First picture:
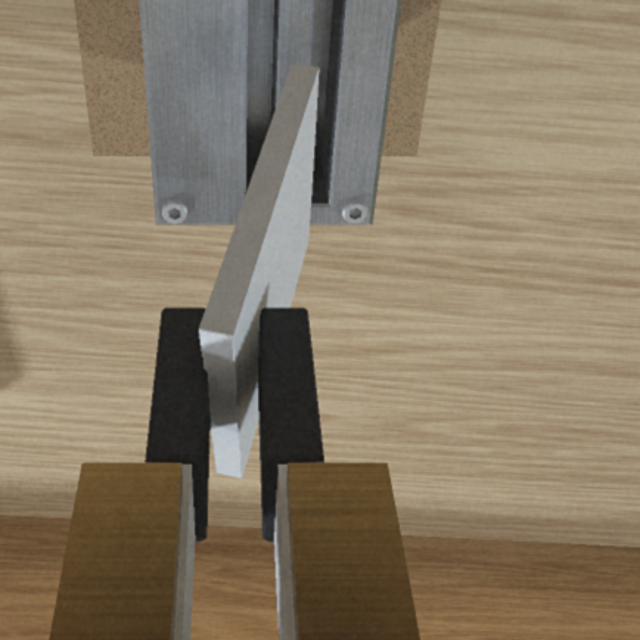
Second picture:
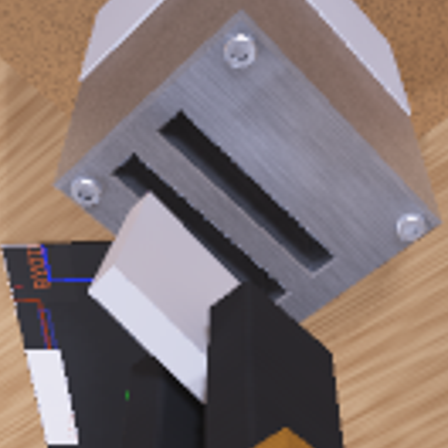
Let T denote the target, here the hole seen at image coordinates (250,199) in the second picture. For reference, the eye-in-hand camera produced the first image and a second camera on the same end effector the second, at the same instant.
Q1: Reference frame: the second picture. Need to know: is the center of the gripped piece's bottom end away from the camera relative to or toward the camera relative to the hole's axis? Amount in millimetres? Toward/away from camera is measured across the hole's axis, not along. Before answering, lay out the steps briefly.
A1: The second picture: leading end at [224, 286], hole at [250, 199]
The first picture: leading end at [301, 162], hole at [261, 111]
Let g be the gap along the axis, d the offset away from the second picture's camera, and s the offset to the right in the second picture
s ≈ -5.9 mm
In the second picture it looks 17.7 mm out along the axis: 0.52 g + 0.86 d + 0.02 s = 17.7
In the first picture it looks 11.1 mm out along the axis: 0.42 g - 0.62 d - 0.66 s = 11.1
Solving: g = 25.2 mm, d = 5.5 mm
So: Away, 5.5 mm
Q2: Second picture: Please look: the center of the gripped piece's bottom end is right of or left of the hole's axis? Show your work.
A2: Leading end at [224, 286], hole at [250, 199]
Gap along the axis ≈ 25.4 mm
Pushed straight in, it lands at [225, 220]
Its miss has a component of 25.9 px left
Scale that way ≈ 4.4 px/mm
Offset = 25.9 / 4.4 = 5.9 mm
So: Left
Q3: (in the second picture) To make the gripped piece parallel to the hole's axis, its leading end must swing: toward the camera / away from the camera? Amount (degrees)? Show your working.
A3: If it were straight, the gripped piece would be seen about 36° from end-on
It's seen about 15° from end-on
Its back end leans 36 - 15 = 21° toward the camera, so its leading end points away from the camera
So: Toward, 21°
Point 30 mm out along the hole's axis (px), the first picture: [264, 172]
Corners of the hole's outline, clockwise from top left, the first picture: [247, 0], [279, 0], [272, 204], [245, 204]
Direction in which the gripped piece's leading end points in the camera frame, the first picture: [0.25, -0.81, 0.53]
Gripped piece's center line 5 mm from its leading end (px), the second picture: [224, 292]
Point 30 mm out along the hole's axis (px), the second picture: [253, 277]
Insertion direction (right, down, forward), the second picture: [0.00, -0.66, 0.75]
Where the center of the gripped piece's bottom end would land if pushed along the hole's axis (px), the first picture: [294, 111]
